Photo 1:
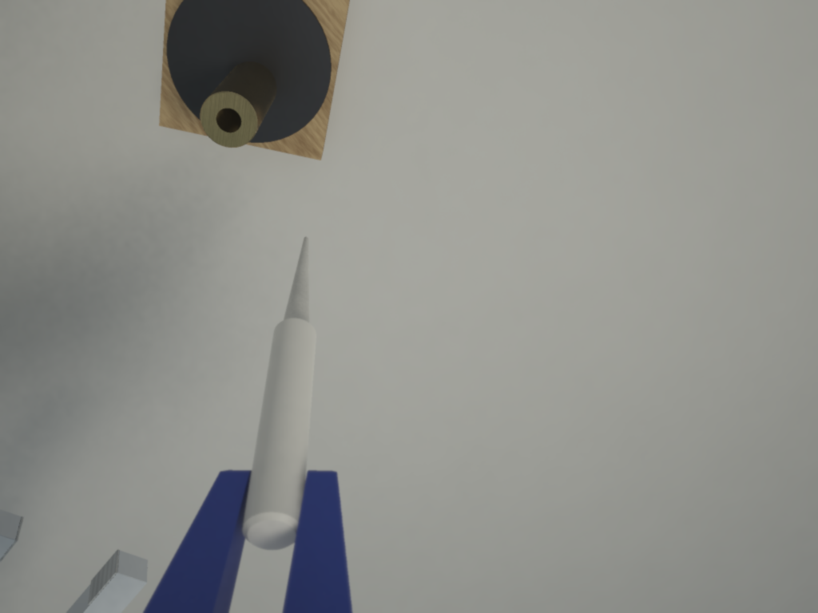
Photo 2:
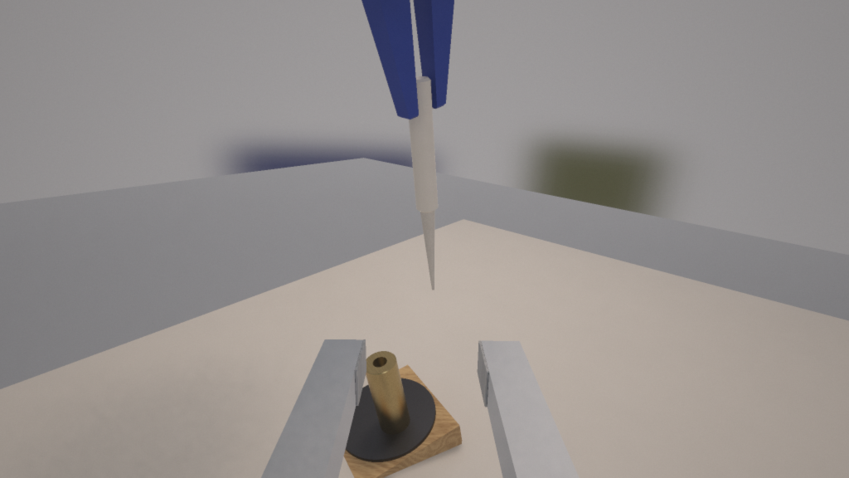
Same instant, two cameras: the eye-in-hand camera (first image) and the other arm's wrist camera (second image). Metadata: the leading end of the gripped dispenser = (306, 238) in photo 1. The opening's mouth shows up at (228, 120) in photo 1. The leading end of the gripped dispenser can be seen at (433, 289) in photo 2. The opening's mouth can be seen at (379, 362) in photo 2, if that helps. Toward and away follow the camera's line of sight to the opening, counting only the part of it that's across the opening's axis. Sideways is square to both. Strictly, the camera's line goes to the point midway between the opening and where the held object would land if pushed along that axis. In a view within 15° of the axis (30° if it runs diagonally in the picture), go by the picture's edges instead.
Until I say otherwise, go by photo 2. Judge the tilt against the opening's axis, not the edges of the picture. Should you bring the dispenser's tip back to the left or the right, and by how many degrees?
The right, 4°
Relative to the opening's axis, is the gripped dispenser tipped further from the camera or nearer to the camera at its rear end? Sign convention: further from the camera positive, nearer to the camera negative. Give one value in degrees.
-3
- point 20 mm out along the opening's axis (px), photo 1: (217, 137)
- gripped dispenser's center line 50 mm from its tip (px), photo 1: (294, 335)
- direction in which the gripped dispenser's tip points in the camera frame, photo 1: [-0.07, -0.58, 0.81]
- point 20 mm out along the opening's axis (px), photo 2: (373, 335)
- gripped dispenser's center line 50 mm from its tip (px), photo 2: (427, 206)
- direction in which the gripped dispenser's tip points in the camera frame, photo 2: [0.07, 0.88, 0.48]
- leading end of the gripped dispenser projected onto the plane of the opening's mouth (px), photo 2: (443, 352)
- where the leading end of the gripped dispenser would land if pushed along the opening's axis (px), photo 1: (317, 187)
